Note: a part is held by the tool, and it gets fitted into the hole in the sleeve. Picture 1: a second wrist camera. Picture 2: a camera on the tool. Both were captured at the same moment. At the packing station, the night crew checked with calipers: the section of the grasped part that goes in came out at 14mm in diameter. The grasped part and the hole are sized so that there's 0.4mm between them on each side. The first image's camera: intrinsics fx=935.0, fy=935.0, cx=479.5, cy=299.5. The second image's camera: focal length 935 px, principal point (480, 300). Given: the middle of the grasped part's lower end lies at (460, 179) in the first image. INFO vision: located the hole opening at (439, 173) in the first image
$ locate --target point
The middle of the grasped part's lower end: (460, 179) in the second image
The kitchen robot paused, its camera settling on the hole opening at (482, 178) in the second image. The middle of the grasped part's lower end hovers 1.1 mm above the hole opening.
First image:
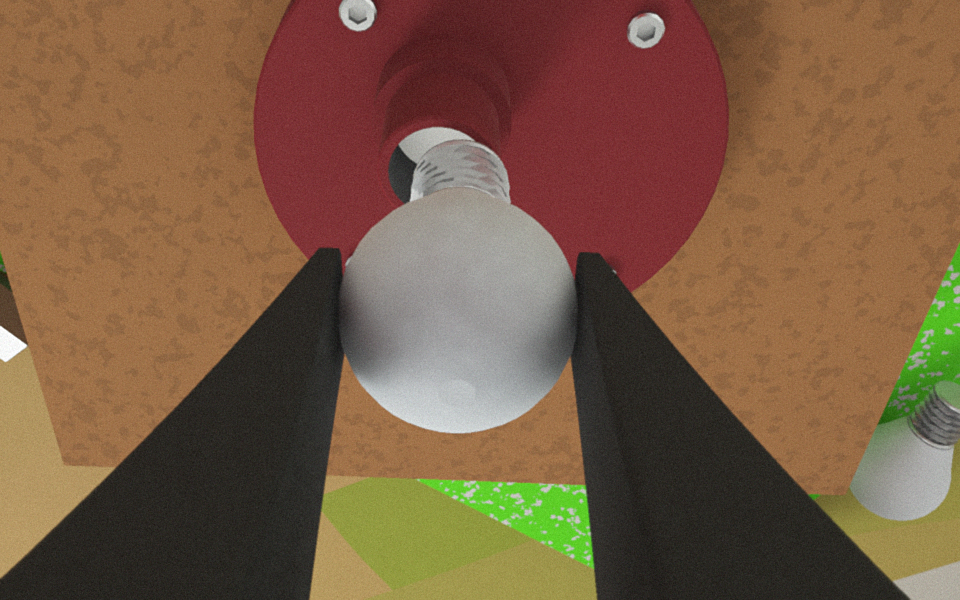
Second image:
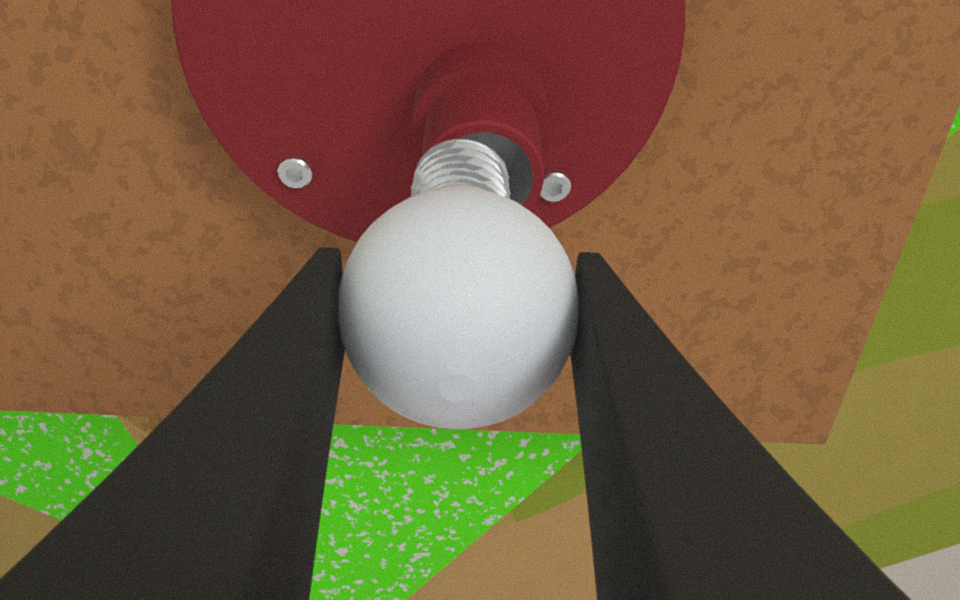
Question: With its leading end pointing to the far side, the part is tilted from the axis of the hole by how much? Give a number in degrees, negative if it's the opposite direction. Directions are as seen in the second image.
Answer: 0

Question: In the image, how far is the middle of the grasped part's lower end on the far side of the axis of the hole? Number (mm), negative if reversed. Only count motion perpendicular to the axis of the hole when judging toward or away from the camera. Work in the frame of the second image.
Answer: -0.4

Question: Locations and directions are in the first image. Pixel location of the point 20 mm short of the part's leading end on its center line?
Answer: (459, 259)

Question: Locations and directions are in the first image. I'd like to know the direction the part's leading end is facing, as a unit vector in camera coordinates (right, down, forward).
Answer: [-0.01, -0.61, 0.79]

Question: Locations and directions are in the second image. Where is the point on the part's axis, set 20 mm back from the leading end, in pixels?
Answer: (459, 256)

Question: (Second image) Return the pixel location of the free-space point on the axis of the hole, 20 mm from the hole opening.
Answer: (484, 254)

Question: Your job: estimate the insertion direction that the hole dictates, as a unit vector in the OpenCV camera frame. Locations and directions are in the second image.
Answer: [-0.01, -0.59, 0.81]

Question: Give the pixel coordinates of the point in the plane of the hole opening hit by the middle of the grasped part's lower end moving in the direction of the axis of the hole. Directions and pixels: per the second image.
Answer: (460, 176)

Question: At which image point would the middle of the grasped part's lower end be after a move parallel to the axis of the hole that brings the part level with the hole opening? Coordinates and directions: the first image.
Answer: (460, 176)
